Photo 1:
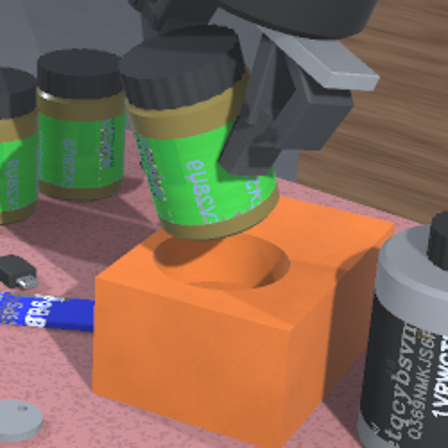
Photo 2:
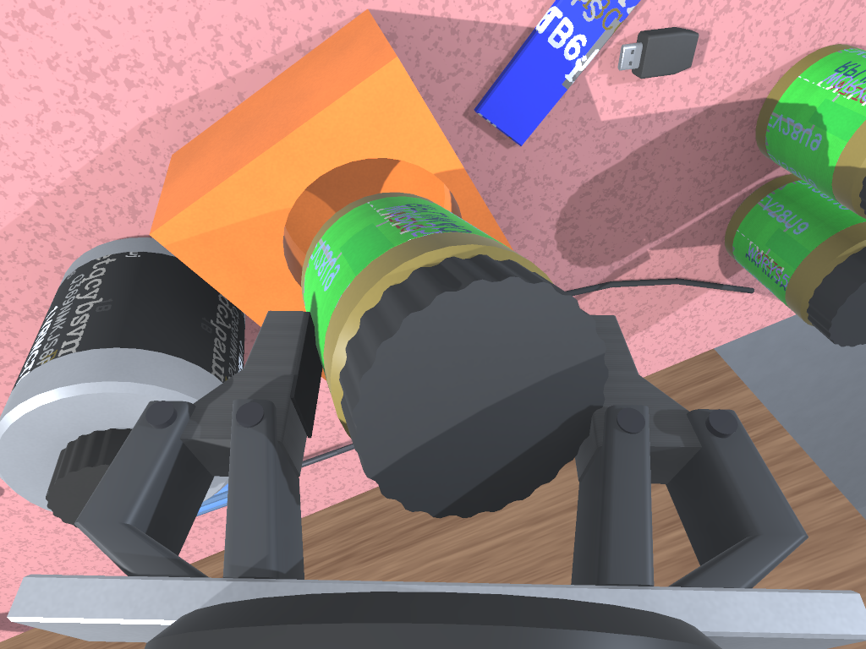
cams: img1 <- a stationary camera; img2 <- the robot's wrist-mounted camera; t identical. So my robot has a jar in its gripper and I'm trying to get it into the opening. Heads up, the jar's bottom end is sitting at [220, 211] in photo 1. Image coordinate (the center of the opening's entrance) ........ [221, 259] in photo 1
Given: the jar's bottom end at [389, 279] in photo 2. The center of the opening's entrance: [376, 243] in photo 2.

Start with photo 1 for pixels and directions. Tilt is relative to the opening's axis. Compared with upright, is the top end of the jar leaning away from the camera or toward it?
toward

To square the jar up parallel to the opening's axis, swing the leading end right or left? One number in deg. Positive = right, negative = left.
-17

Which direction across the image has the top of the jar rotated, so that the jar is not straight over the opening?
Left

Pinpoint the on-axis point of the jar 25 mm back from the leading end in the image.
[204, 152]

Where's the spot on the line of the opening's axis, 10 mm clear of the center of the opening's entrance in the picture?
[223, 235]

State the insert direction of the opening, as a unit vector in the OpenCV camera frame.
[-0.03, 0.90, 0.44]

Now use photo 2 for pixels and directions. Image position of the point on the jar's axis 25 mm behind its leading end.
[416, 314]

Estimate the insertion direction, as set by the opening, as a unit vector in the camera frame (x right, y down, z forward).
[-0.23, -0.64, 0.73]

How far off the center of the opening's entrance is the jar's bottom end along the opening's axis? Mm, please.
20 mm

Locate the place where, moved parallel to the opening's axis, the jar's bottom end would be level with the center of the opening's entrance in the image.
[378, 239]

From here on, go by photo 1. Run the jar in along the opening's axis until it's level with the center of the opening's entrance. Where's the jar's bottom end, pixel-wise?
[217, 259]

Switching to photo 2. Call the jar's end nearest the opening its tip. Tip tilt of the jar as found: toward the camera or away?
As found, the tip is tilted 16° away from the camera.

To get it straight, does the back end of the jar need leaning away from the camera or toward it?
Away from the camera
